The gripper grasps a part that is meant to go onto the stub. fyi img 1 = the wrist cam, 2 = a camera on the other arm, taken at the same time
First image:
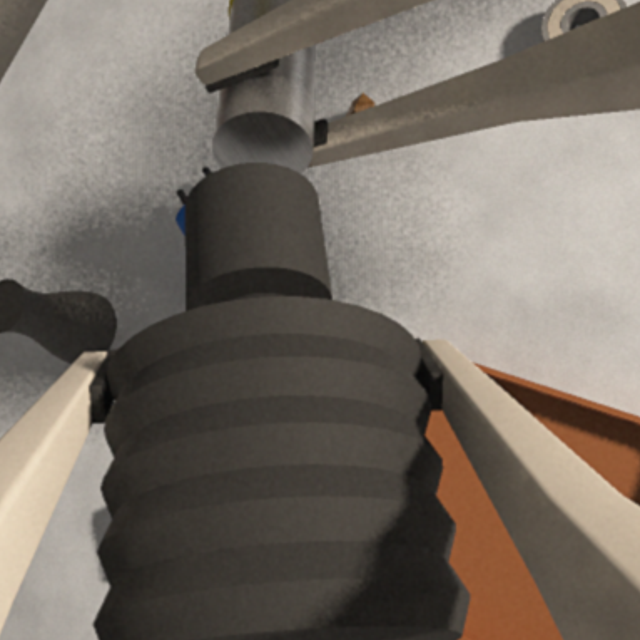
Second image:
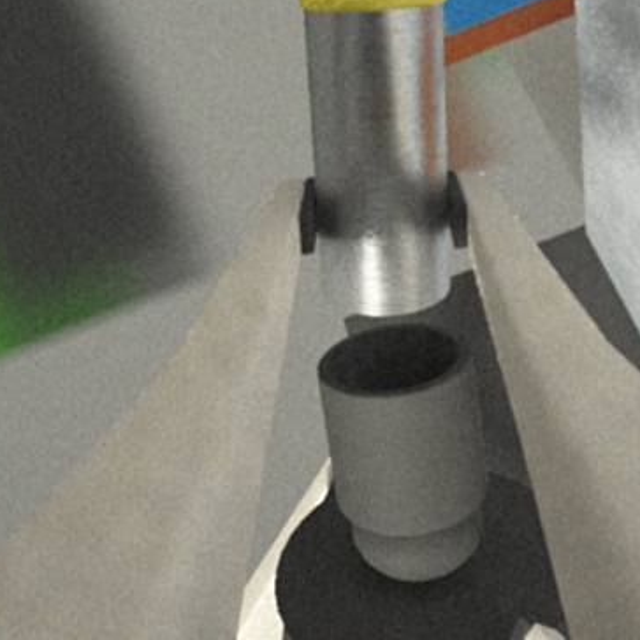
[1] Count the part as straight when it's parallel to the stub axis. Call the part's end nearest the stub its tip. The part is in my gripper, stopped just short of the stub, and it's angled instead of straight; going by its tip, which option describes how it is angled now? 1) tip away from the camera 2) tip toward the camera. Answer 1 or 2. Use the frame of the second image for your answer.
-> 1
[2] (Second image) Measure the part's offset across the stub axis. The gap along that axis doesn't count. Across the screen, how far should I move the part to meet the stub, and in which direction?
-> 1 mm to the left
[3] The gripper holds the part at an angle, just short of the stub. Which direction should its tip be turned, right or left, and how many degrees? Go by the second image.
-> Right, 5.4 degrees
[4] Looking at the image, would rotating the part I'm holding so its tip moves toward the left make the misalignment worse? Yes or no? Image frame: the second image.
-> Yes
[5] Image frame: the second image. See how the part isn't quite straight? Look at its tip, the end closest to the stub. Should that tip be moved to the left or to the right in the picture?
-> Right
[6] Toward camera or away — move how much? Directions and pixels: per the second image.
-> 2 mm toward the camera.
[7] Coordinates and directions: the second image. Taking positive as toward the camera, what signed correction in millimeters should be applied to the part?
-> +2 mm
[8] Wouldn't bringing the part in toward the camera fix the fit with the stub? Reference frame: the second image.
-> Yes
